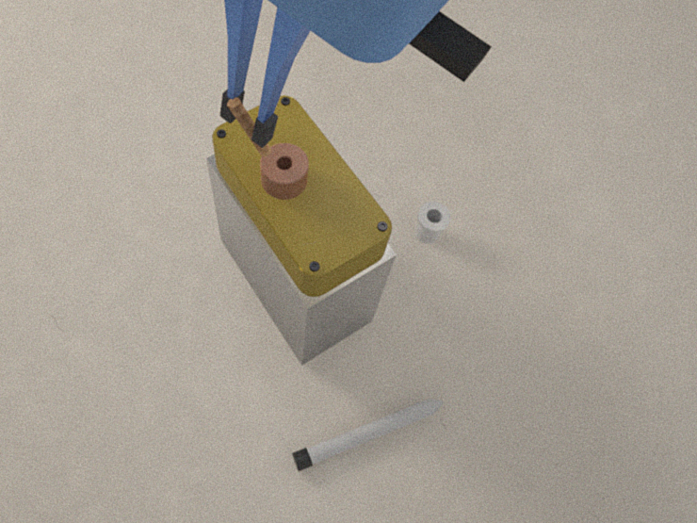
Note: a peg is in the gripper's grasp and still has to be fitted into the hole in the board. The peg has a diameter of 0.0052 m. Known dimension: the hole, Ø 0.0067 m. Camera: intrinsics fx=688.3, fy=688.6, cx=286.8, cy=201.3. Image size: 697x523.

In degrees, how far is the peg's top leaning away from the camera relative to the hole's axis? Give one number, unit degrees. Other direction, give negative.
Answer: 4
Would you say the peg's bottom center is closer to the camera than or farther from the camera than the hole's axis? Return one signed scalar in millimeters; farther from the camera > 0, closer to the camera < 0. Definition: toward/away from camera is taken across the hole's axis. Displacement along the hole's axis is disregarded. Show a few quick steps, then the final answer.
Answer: Bottom at (265,151), hole at (284,162)
Gap along the axis ≈ 5.6 mm
Pushed straight in, it lands at (265,158)
Its miss has a component of 4.2 px farther from the camera
Scale that way ≈ 1.99 px/mm
Offset = 4.2 / 1.99 = 2.1 mm
So: 2.1
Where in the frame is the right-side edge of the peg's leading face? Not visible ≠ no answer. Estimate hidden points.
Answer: (271,150)
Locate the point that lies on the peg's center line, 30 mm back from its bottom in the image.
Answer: (237,109)
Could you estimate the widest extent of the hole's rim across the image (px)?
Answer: 16 px
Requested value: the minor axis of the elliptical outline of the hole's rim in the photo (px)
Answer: 13 px
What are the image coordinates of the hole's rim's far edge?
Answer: (284,156)
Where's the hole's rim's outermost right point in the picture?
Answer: (292,162)
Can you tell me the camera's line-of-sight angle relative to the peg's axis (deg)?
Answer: 41°
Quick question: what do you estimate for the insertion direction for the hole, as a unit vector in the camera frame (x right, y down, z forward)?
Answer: [-0.01, 0.47, 0.88]
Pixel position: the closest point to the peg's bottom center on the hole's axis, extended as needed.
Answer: (284,155)
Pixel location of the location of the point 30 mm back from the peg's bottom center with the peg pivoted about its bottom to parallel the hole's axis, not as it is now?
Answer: (264,109)
